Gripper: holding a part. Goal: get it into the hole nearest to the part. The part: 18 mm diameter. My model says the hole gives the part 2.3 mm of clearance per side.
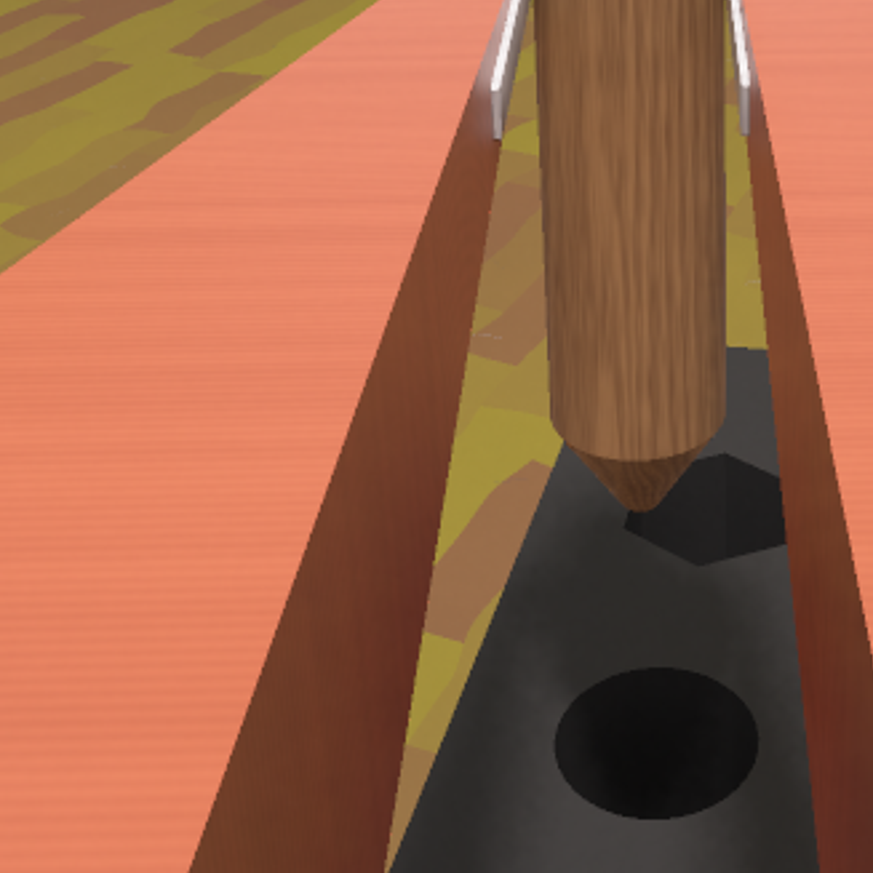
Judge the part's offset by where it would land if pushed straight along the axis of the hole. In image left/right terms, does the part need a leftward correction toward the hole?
No
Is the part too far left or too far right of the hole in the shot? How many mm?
Left, 1.2 mm
